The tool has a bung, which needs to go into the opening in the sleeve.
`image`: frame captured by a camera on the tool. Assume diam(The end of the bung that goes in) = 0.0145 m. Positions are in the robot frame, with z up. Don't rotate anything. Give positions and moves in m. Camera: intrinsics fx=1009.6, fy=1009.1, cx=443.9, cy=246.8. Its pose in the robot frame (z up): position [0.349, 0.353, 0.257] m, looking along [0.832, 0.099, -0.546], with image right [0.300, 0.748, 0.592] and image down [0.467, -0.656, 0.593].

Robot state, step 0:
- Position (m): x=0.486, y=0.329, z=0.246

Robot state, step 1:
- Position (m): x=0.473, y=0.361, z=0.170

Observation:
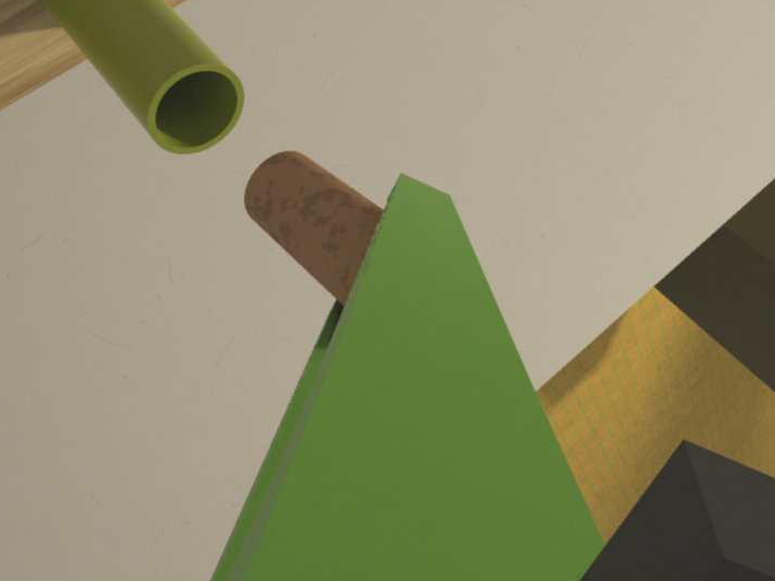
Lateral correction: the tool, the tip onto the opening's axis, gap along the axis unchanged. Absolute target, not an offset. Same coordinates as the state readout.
x=0.470, y=0.359, z=0.170
